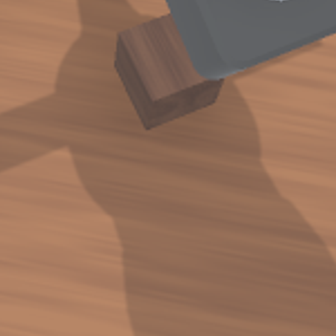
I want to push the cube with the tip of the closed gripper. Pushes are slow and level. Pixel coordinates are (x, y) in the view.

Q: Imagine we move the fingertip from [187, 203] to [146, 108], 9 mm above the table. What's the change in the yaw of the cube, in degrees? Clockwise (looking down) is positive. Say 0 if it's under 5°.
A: 18
